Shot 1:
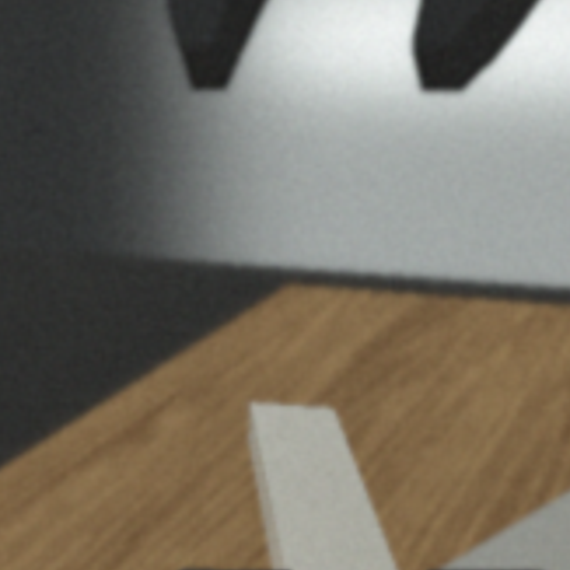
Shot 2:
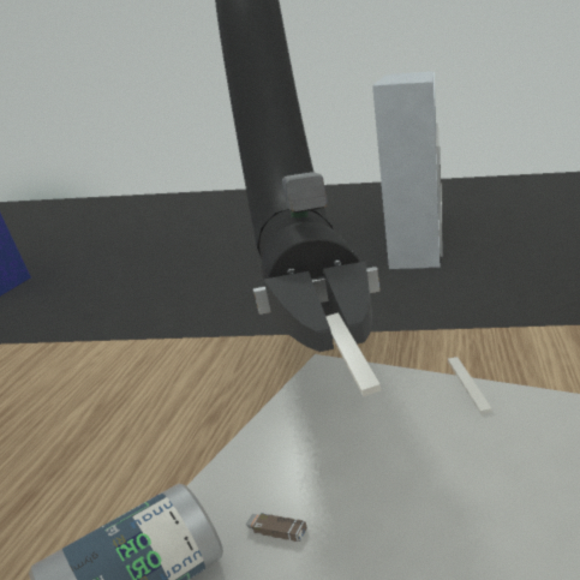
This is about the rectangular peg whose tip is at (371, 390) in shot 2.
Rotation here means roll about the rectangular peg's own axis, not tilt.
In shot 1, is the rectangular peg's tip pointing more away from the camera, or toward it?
Away
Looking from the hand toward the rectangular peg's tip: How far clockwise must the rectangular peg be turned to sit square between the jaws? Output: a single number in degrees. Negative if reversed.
-5
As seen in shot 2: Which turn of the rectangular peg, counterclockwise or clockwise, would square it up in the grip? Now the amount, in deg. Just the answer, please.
Clockwise, 5°
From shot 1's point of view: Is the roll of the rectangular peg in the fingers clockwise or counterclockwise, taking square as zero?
Clockwise
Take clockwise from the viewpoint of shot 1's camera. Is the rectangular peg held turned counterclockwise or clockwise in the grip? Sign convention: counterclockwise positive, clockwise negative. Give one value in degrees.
-5
